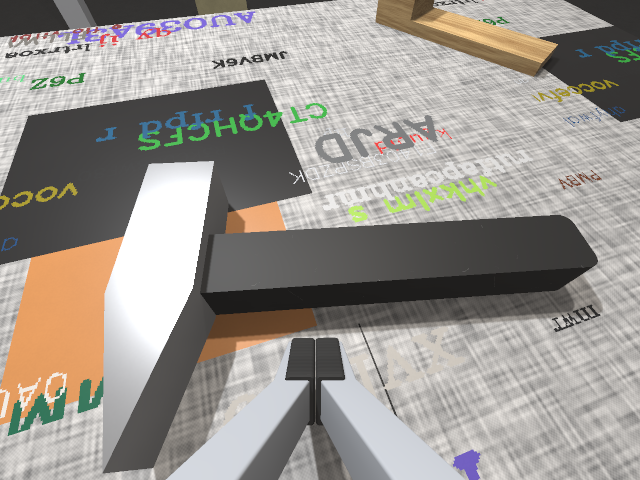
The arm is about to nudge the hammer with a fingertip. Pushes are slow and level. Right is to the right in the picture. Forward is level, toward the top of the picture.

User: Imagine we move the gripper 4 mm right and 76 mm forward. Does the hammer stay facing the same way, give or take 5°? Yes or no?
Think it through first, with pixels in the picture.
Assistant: The push goes from [315, 357] to [324, 193].
In the picture, it goes mostly up.
The center of mass is at [194, 264]. Projected to the push's height, it's at [191, 261].
The push's line passes right of the center of mass.
Pushing up, right of the center of mass, turns it counterclockwise.
Answer: No

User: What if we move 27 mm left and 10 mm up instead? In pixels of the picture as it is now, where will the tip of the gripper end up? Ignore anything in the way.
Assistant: [230, 349]
